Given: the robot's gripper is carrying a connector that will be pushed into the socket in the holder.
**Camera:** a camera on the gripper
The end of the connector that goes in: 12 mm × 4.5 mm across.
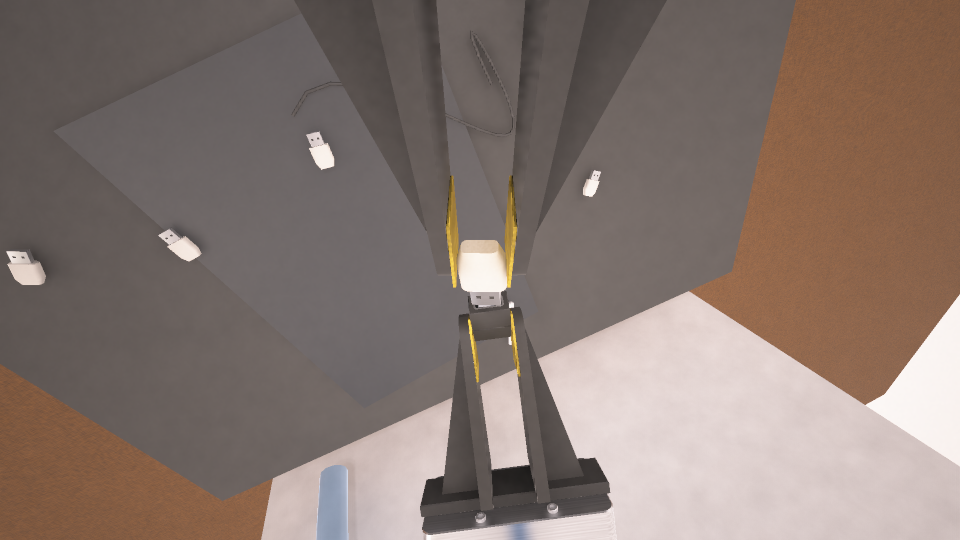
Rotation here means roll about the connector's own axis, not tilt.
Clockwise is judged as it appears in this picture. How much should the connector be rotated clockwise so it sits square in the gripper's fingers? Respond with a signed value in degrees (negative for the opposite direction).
-5
